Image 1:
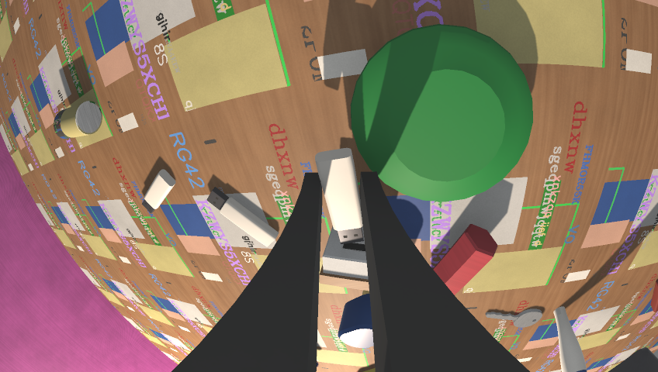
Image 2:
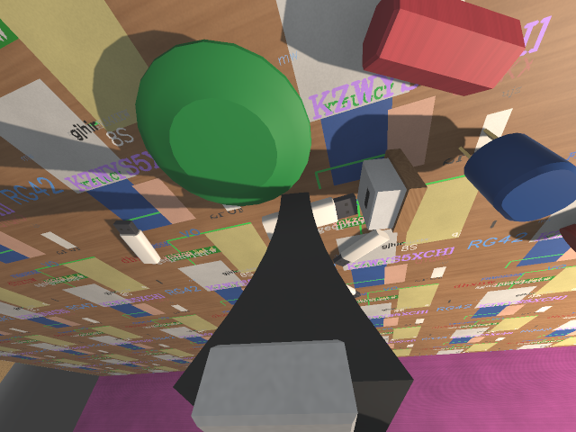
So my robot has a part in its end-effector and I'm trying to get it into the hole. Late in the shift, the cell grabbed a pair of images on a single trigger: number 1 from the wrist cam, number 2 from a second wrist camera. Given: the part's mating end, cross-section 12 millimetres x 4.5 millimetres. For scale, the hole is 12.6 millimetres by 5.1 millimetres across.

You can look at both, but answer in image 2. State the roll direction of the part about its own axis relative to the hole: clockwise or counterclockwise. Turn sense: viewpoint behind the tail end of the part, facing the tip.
Counterclockwise
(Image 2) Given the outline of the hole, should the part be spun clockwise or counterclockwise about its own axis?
Clockwise
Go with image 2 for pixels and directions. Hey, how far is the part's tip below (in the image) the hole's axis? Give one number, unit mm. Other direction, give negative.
2.1
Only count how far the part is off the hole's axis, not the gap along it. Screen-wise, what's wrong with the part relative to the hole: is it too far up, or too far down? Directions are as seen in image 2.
It's too far down on the screen.
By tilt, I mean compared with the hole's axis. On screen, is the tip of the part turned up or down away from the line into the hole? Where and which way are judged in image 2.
up
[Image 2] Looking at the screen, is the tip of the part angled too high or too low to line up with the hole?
Too high
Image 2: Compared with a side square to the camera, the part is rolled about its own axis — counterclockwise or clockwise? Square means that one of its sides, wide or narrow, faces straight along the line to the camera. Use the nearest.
Clockwise
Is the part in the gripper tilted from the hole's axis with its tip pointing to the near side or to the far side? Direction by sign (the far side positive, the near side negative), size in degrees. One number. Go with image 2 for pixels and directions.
-1
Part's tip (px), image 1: (352, 239)
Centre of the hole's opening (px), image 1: (354, 246)
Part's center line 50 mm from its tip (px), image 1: (334, 160)
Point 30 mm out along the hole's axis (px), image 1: (357, 201)
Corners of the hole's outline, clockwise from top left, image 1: (344, 241), (367, 244), (366, 251), (342, 248)
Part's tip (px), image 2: (355, 203)
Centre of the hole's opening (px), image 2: (366, 198)
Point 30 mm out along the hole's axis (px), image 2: (312, 203)
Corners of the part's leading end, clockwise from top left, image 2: (353, 192), (355, 196), (358, 214), (355, 210)
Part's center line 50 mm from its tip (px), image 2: (270, 227)
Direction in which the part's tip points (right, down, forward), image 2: [0.96, -0.27, -0.10]
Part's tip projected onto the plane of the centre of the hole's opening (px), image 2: (367, 202)
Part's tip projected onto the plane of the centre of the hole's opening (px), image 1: (351, 247)
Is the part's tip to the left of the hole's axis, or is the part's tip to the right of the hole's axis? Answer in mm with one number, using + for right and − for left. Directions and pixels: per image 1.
-1.7
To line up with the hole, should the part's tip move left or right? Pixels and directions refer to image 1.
Right
